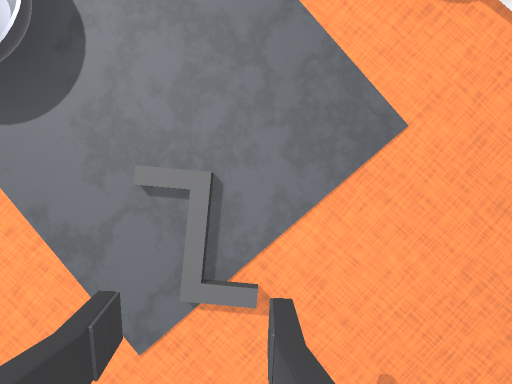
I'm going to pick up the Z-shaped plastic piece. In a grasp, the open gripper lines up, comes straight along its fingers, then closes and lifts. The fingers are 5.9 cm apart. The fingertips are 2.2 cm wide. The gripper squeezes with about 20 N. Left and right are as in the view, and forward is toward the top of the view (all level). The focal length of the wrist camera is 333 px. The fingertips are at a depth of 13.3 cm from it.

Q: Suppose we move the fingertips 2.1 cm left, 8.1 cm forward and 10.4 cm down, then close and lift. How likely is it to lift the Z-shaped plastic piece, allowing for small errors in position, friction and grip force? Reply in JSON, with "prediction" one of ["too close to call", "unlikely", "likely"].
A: {"prediction": "unlikely"}

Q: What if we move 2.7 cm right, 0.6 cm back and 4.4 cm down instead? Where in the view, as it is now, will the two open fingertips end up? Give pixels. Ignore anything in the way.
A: (205, 298) and (316, 303)
